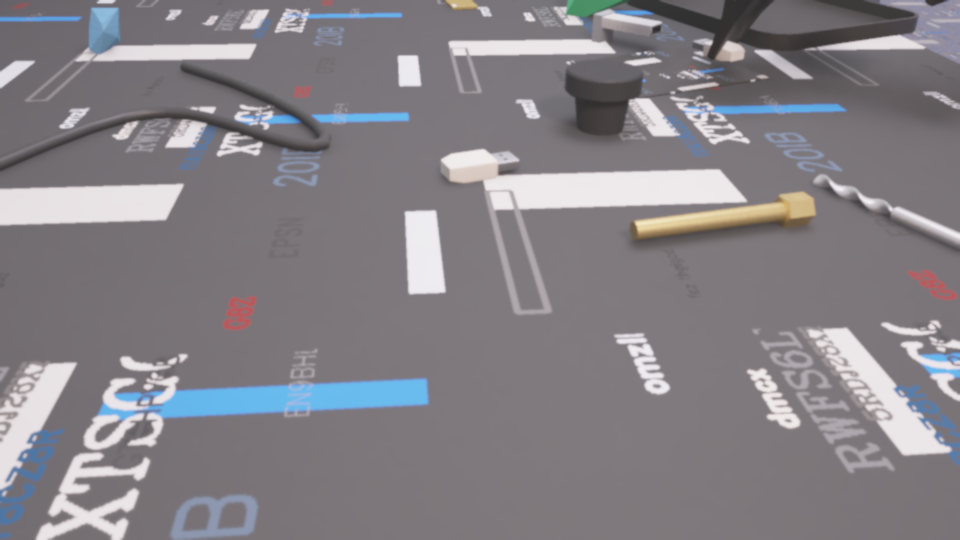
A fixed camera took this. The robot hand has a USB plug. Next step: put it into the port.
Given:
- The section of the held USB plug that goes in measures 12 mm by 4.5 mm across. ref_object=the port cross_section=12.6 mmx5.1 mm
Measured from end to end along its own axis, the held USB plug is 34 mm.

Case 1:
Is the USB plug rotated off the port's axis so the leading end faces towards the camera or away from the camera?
away

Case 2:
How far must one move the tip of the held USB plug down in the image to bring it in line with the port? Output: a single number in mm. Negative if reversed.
-3.7

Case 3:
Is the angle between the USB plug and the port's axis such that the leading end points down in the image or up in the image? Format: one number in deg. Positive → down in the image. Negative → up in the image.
-5

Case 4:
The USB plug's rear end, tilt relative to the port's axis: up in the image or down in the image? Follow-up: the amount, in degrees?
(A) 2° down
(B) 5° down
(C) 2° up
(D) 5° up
B

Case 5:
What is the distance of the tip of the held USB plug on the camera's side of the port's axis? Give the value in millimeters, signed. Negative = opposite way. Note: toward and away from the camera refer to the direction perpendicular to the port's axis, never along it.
-1.2

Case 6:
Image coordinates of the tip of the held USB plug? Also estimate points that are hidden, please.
(698, 43)

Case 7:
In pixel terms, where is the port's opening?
(656, 29)

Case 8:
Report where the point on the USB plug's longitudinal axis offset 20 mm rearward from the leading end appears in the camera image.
(720, 50)

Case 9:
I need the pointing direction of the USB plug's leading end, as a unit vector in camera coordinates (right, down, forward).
[-0.53, -0.42, 0.74]

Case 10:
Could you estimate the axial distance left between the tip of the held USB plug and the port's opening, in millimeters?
32.4

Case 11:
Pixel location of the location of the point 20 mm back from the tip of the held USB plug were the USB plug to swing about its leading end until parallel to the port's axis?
(726, 48)

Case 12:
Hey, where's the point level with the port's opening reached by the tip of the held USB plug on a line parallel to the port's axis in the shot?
(656, 35)
